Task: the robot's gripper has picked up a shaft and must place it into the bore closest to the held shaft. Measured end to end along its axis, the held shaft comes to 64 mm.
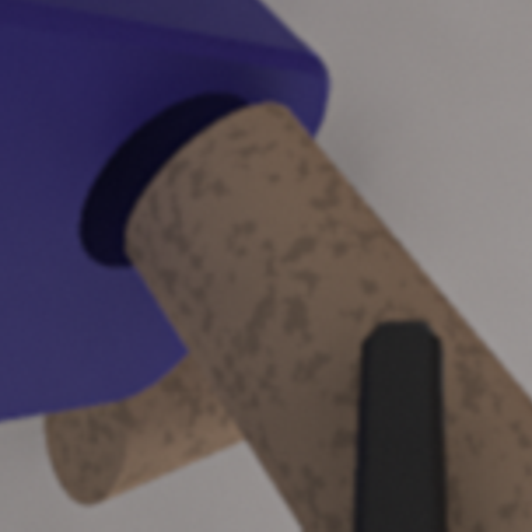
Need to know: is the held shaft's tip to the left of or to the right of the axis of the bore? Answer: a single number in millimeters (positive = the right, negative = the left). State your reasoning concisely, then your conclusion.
Tip at [215, 184], bore at [174, 179]
Gap along the axis ≈ 3.4 mm
Pushed straight in, it lands at [199, 164]
Its miss has a component of 29.6 px to the right
Scale that way ≈ 9.73 px/mm
Offset = 29.6 / 9.73 = 3.0 mm
Answer: 3.0

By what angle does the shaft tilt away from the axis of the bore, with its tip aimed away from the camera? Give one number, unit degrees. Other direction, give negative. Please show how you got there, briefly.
Tip at [215, 184]
30 mm back along its center line: [388, 420]
If it were straight, that would be at [385, 401]
The difference has a component of 18.1 px further from the camera
At about 4.35 px/mm, that's 18.1 / 4.35 = 4.2 mm
Its rear end leans asin(4.2 / 30) = 8° that way, so its tip points nearer to the camera
Answer: -8

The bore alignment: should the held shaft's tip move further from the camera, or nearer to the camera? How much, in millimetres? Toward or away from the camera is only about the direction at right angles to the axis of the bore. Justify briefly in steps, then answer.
Tip at [215, 184], bore at [174, 179]
Gap along the axis ≈ 3.4 mm
Pushed straight in, it lands at [199, 164]
Its miss has a component of 5.7 px further from the camera
Scale that way ≈ 5.22 px/mm
Offset = 5.7 / 5.22 = 1.1 mm
Answer: Nearer, 1.1 mm
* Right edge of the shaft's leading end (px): [292, 114]
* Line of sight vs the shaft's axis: 64 degrees
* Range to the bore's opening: 13.0 cm
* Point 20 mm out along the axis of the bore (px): [274, 314]
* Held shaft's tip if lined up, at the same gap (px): [189, 200]
